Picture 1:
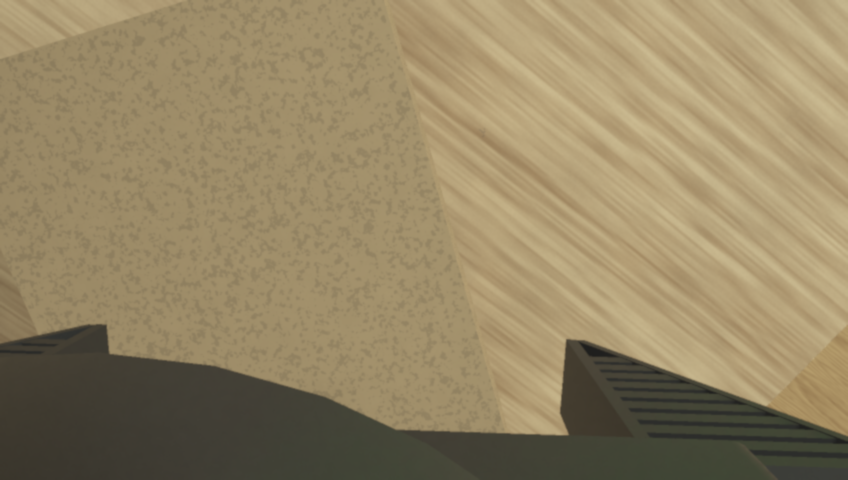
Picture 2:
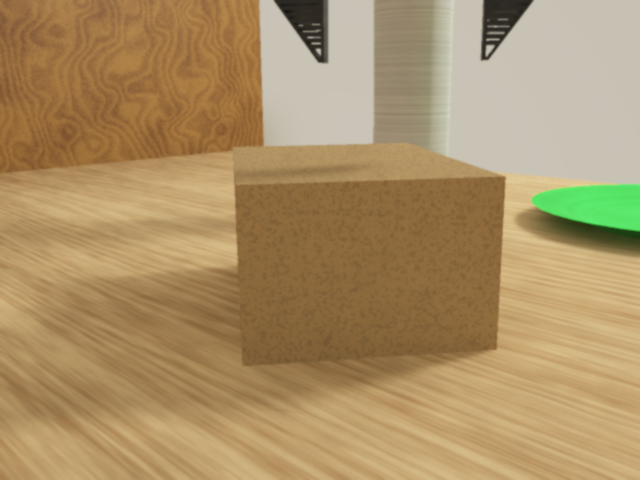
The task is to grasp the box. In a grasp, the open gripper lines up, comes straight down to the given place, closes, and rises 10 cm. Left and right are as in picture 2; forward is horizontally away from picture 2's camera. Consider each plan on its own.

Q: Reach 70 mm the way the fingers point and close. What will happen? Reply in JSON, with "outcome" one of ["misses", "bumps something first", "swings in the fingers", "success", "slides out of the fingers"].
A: {"outcome": "bumps something first"}

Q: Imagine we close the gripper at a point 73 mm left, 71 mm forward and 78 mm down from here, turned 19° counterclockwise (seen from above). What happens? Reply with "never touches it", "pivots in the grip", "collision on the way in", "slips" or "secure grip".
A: collision on the way in

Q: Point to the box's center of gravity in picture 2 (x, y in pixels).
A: (342, 231)
